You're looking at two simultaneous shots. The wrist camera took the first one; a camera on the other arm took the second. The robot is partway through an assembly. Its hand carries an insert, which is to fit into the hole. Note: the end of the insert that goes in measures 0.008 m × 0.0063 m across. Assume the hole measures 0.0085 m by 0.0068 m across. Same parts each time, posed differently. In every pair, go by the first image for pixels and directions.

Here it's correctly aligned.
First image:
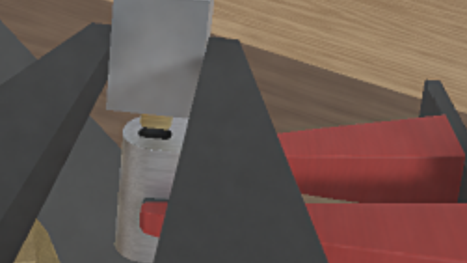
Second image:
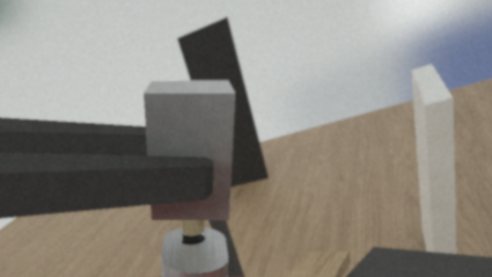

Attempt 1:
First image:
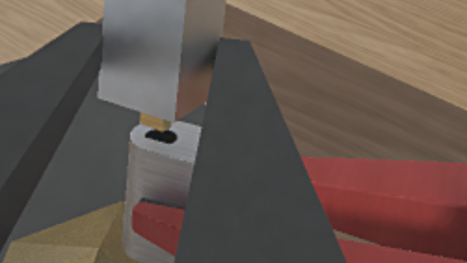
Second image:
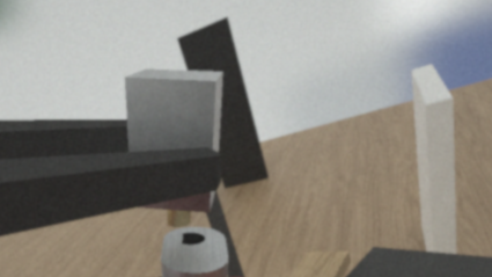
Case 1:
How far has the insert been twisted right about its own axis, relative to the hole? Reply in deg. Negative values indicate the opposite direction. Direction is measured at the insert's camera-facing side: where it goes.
-7

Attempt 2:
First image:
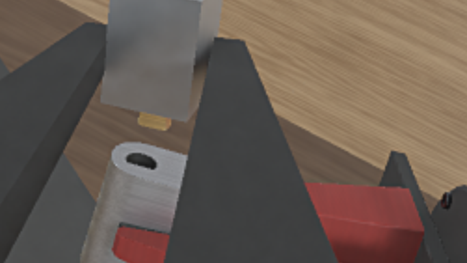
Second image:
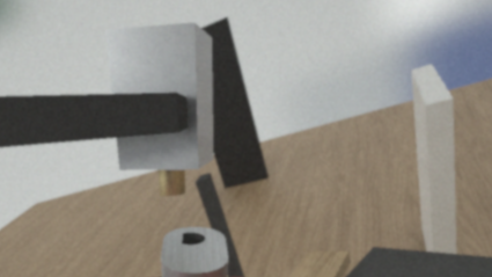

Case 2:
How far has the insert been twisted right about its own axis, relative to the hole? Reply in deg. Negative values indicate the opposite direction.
-12

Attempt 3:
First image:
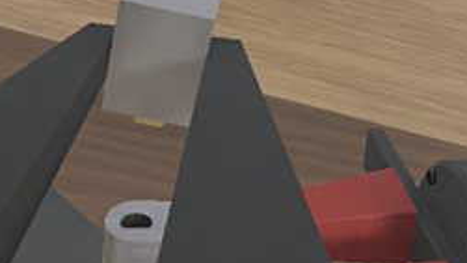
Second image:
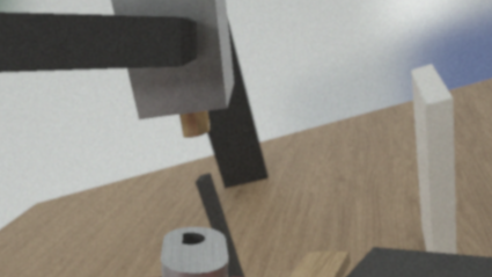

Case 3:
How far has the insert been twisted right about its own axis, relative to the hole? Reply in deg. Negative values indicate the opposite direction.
-8

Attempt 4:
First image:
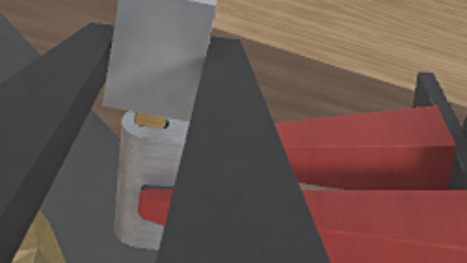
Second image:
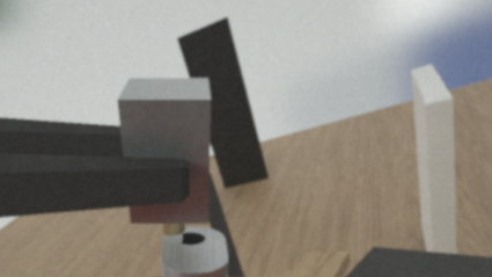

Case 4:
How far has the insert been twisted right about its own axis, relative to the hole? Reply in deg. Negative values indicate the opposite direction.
0
